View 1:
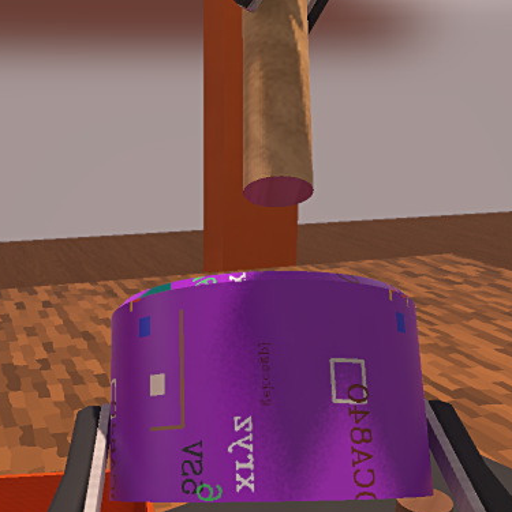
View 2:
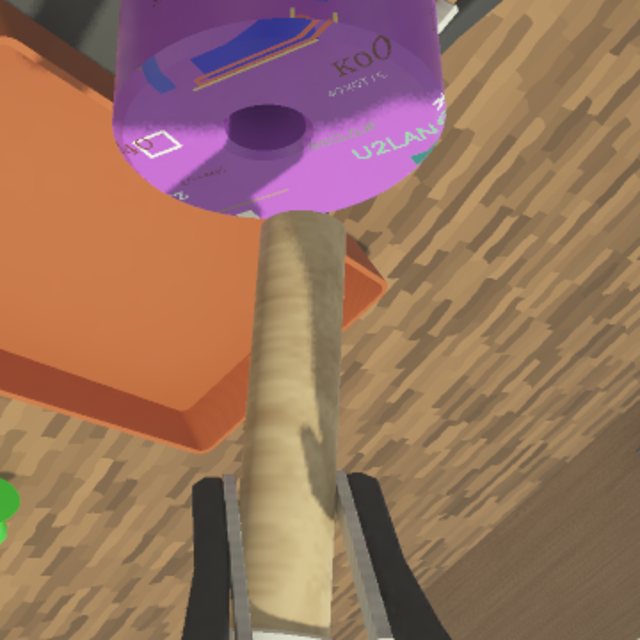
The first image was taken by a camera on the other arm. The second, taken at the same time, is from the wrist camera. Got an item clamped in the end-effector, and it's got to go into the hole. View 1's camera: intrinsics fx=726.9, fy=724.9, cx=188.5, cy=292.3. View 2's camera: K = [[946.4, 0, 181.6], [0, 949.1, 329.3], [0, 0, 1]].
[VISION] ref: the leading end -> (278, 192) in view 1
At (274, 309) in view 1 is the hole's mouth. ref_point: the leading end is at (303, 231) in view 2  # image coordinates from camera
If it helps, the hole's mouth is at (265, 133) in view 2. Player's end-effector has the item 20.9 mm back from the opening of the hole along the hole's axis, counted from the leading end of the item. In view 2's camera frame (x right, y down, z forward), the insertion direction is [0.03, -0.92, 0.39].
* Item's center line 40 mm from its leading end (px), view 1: (274, 14)
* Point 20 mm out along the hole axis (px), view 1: (270, 210)
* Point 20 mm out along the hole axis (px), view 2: (266, 240)
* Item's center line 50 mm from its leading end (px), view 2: (282, 563)
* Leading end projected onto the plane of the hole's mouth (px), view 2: (300, 117)
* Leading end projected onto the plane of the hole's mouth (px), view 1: (283, 301)
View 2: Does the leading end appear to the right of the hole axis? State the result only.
Yes
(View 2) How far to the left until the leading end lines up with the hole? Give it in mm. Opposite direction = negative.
5.7
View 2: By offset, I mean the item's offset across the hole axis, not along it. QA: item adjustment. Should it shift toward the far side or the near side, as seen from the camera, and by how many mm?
Far side, 4.0 mm
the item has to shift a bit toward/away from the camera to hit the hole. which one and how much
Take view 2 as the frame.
away, 4.0 mm
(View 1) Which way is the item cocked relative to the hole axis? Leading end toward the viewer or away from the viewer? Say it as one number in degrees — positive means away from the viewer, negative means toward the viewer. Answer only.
-4
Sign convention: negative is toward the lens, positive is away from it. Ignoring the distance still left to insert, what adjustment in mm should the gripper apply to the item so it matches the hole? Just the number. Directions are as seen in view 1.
6.7
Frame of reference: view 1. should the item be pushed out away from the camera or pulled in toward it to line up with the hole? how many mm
pushed out away from the camera, 6.7 mm
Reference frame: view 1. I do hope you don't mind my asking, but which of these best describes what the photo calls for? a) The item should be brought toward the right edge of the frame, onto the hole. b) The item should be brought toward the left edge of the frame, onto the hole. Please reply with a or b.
b
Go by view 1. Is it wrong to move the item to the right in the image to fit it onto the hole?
Yes
